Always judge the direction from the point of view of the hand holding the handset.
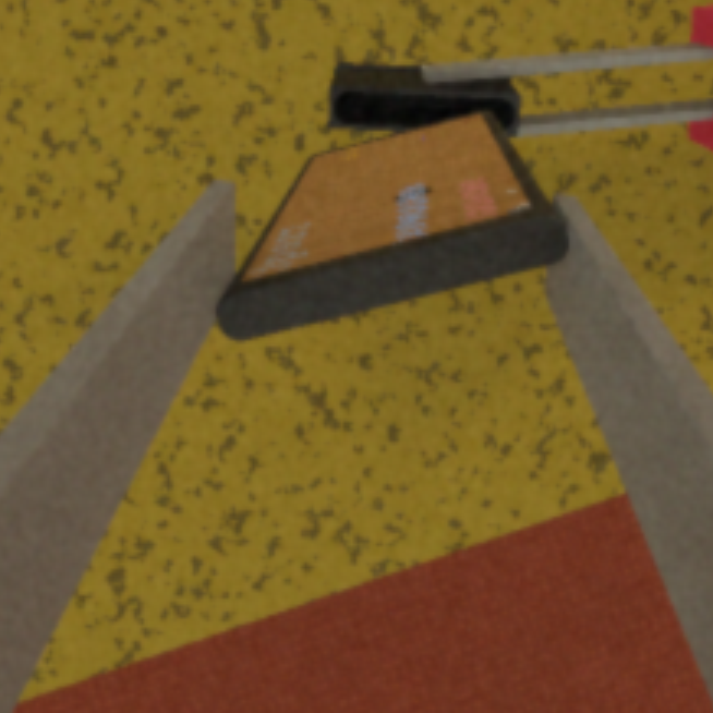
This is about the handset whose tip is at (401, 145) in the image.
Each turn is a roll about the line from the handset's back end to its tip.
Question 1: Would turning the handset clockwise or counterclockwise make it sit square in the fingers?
clockwise
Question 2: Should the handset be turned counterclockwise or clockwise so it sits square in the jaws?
clockwise
